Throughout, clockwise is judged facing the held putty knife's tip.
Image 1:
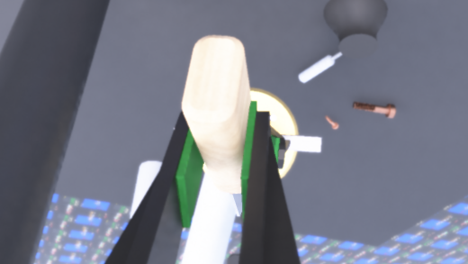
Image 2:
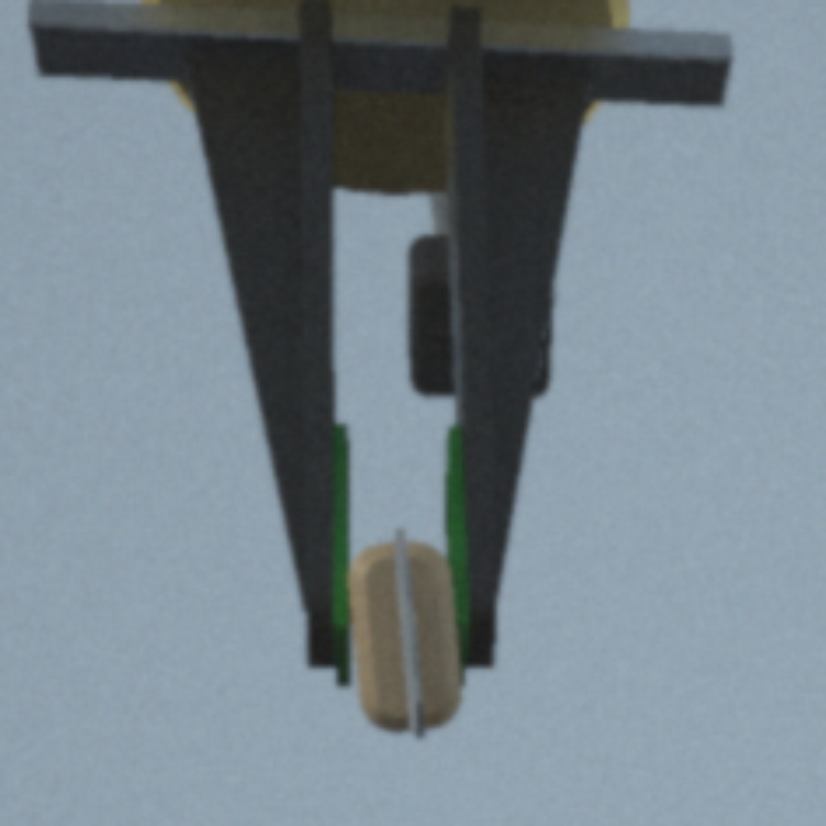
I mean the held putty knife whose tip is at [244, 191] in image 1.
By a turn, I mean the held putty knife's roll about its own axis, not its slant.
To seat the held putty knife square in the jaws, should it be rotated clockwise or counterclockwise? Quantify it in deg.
5° clockwise
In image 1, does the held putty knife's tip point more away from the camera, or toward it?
away
